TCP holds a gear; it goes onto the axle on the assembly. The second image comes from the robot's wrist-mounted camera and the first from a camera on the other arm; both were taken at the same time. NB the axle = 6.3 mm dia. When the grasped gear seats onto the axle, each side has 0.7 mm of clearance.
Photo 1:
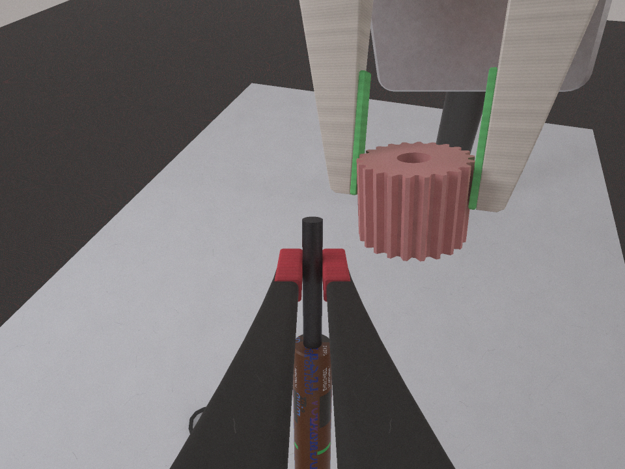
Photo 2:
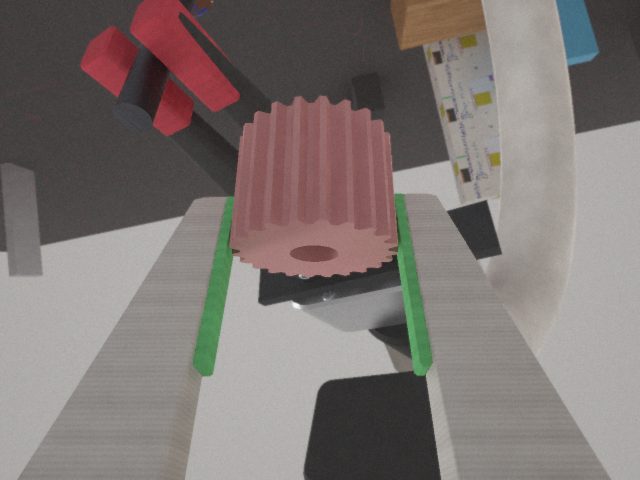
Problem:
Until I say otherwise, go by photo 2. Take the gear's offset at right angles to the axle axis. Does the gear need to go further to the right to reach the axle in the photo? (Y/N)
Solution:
N
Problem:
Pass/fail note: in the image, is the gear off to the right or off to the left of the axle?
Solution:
Off to the right
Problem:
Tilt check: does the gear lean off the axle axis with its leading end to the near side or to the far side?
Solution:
near side
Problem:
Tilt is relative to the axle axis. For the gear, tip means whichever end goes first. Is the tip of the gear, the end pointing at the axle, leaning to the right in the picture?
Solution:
No
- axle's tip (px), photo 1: [312, 219]
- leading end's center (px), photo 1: [410, 233]
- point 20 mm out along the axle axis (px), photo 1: [312, 152]
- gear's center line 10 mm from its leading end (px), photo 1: [412, 196]
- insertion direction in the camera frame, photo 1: [0.00, 0.94, 0.34]
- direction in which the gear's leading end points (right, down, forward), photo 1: [0.08, 0.88, 0.47]
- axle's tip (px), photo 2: [132, 118]
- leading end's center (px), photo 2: [315, 149]
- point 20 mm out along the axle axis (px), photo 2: [95, 214]
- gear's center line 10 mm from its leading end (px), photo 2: [314, 199]
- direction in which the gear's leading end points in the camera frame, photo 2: [0.00, -0.93, 0.37]
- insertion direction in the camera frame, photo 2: [0.00, -0.85, 0.52]
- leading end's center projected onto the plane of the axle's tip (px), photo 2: [315, 139]
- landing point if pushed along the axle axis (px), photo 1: [410, 242]
